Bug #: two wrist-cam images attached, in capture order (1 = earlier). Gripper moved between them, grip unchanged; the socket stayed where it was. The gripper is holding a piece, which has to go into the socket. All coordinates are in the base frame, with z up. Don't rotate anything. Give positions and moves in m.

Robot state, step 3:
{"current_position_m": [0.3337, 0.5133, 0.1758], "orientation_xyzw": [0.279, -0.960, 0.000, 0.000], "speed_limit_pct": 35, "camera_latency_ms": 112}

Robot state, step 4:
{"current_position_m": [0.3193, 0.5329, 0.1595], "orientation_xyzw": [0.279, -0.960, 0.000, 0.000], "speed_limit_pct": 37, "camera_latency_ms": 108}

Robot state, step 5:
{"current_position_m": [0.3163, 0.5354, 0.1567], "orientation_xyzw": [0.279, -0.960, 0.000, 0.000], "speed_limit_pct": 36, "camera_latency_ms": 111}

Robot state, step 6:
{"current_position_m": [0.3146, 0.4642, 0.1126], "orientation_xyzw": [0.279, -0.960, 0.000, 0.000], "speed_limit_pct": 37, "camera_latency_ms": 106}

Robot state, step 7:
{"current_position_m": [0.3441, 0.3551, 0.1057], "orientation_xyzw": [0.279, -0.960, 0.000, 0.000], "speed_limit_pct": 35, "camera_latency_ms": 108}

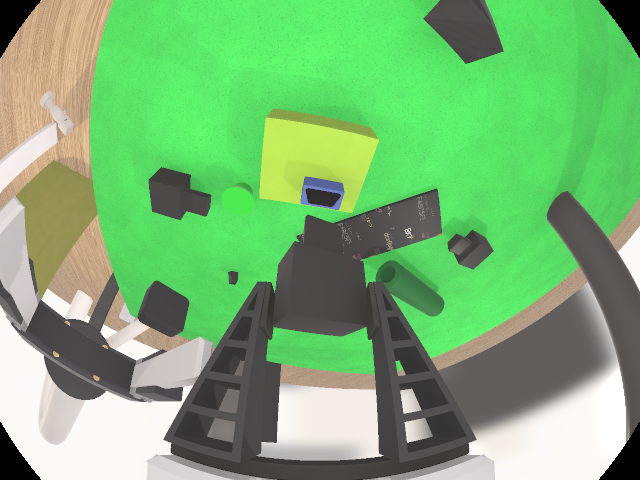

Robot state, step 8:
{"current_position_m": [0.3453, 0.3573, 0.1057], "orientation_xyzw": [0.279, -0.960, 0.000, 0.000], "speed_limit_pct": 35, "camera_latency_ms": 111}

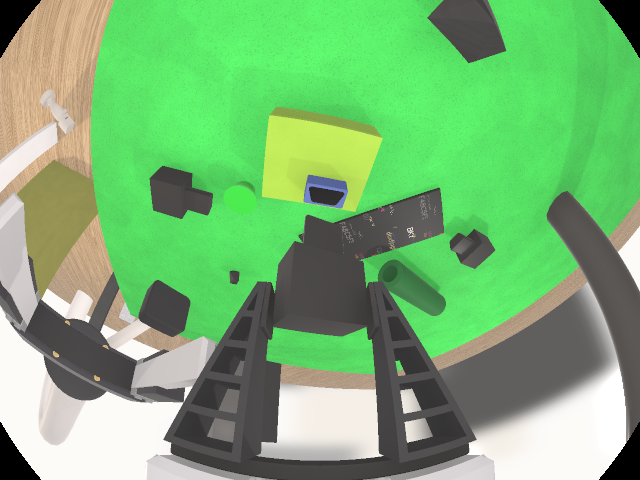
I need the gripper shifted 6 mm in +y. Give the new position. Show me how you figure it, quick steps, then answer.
Now at [0.3453, 0.3573, 0.1057]
Move by [0.0000, 0.0060, 0.0000]
x: 0.3453 + 0.0000 = 0.3453
y: 0.3573 + 0.0060 = 0.3633
z: 0.1057 + 0.0000 = 0.1057
=> [0.3453, 0.3633, 0.1057]
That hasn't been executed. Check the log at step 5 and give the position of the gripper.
[0.3163, 0.5354, 0.1567]
